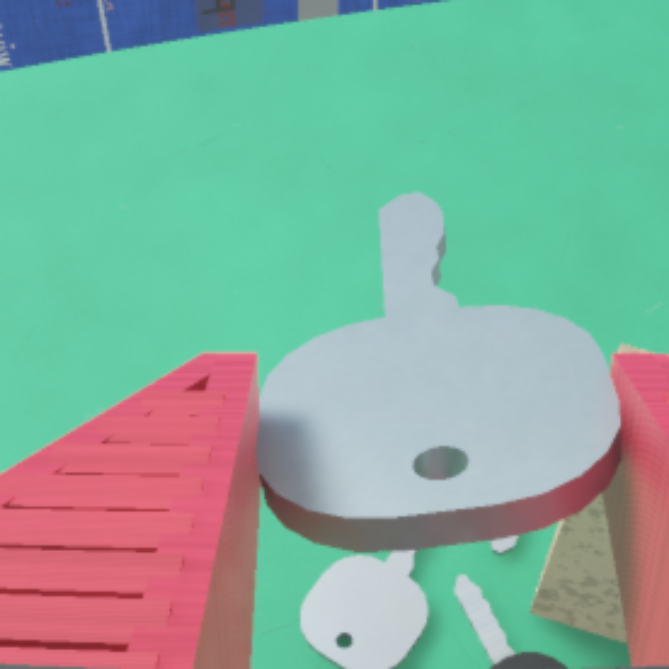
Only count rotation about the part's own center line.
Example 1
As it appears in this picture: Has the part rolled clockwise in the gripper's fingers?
No
